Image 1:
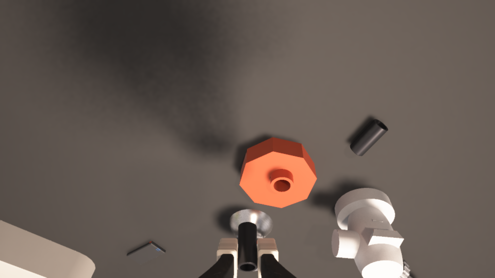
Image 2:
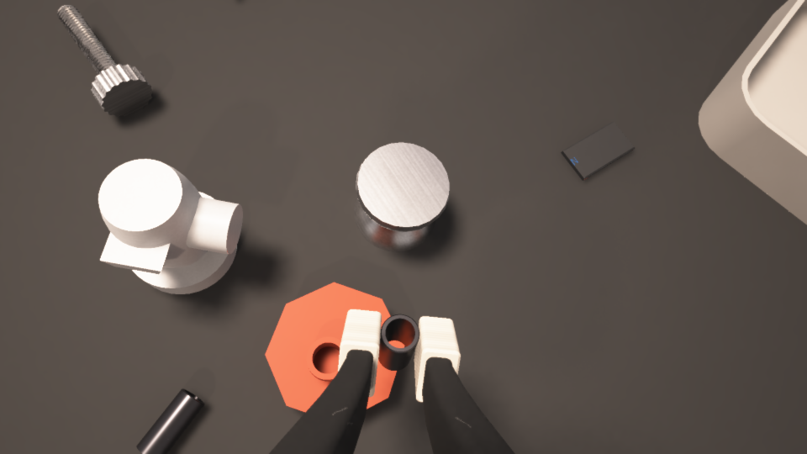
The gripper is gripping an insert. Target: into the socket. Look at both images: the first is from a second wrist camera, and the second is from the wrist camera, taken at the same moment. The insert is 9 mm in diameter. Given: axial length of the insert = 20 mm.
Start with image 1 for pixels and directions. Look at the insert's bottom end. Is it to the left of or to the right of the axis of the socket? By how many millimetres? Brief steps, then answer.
Tip at (247, 227), socket at (282, 185)
Gap along the axis ≈ 29.7 mm
Pushed straight in, it lands at (250, 184)
Its miss has a component of 31.7 px to the left
Scale that way ≈ 1.77 px/mm
Offset = 31.7 / 1.77 = 17.9 mm
So: Left, 17.9 mm

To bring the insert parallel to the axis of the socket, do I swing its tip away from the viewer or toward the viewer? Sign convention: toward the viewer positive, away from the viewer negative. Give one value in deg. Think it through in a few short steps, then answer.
Tip at (247, 227)
20 mm back along its center line: (247, 266)
If it were straight, that would be at (244, 263)
The difference has a component of 3.0 px away from the viewer
At about 1.3 px/mm, that's 3.0 / 1.3 = 2.3 mm
Its back end leans asin(2.3 / 20) = 7° that way, so its tip points toward the viewer
So: -7

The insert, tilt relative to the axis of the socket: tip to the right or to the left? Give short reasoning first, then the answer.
Tip at (247, 227)
20 mm back along its center line: (247, 266)
If it were straight, that would be at (244, 263)
The difference has a component of 2.3 px to the right
At about 2.26 px/mm, that's 2.3 / 2.26 = 1.0 mm
Its back end leans asin(1.0 / 20) = 3° that way, so its tip points to the left
So: Left
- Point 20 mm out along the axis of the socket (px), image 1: (283, 213)
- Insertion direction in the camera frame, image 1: [0.06, -0.59, 0.81]
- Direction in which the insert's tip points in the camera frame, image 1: [0.00, -0.68, 0.74]
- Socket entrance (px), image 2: (327, 357)
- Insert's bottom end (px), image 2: (394, 353)
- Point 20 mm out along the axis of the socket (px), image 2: (326, 350)
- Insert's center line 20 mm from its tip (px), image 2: (400, 333)
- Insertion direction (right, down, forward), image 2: [-0.12, 0.34, 0.93]
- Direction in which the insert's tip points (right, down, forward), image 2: [-0.08, 0.45, 0.89]
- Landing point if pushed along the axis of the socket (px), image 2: (384, 363)

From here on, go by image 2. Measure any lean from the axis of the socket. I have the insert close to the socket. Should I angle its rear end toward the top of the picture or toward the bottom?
Bottom

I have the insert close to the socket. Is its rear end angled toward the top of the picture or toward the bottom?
Top

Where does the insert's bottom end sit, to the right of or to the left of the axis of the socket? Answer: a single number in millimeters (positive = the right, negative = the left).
17.8
